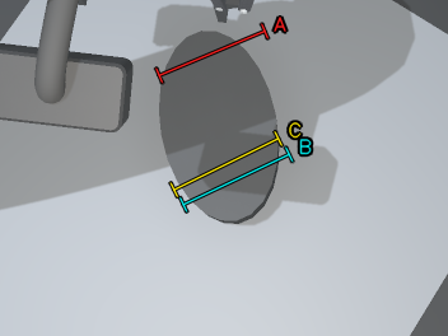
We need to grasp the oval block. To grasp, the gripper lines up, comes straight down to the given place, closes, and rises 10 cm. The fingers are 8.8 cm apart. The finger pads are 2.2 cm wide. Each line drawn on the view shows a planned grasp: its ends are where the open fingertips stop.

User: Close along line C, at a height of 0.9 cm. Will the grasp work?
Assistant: No
